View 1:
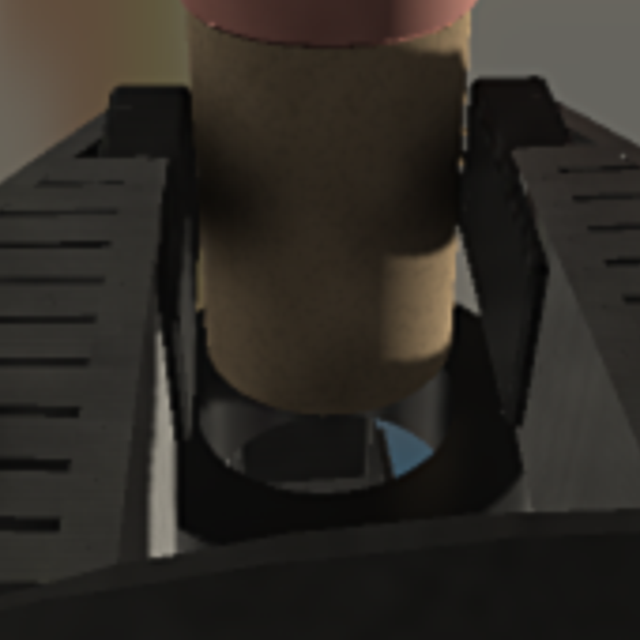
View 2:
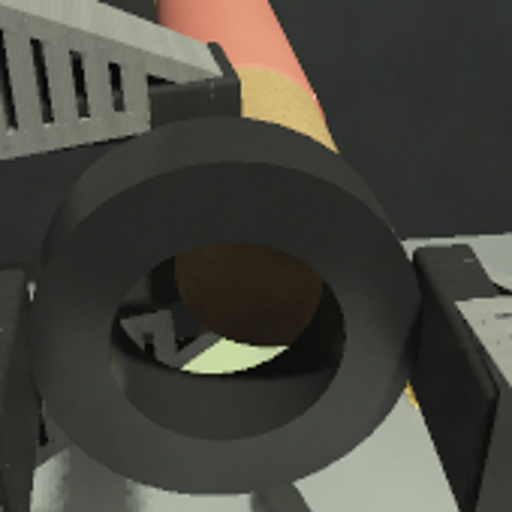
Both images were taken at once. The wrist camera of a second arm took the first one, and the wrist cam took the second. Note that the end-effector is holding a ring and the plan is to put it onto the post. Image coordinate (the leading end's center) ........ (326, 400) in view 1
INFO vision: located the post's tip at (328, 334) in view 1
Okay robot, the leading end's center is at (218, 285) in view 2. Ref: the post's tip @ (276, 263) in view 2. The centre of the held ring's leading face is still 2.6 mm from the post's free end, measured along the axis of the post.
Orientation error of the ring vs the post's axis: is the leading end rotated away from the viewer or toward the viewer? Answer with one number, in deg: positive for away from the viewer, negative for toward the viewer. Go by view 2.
2
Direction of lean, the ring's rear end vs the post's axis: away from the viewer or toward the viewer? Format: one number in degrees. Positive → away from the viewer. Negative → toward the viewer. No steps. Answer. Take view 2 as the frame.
-2
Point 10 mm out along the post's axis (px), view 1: (328, 406)
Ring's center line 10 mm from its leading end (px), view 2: (225, 330)
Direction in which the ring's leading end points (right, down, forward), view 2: [-0.10, -0.48, 0.87]
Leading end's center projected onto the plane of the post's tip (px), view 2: (216, 274)
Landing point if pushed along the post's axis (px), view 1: (326, 381)
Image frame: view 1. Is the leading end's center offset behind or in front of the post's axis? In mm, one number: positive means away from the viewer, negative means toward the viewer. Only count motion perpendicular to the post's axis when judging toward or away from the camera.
-8
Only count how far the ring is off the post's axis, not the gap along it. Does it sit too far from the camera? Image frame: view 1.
No.
